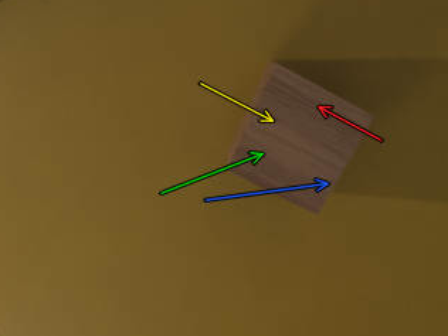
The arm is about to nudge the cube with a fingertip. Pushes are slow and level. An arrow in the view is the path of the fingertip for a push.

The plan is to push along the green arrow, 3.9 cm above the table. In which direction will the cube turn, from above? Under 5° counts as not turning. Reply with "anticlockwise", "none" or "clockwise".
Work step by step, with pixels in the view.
The push goes from (161, 193) to (262, 153).
In the view, it goes mostly right.
The center of mass is at (293, 135). Projected to the push's height, it's at (295, 140).
The push's line passes through the center of mass.
Pushing right, through the center of mass, slides it with almost no turn.
Answer: none
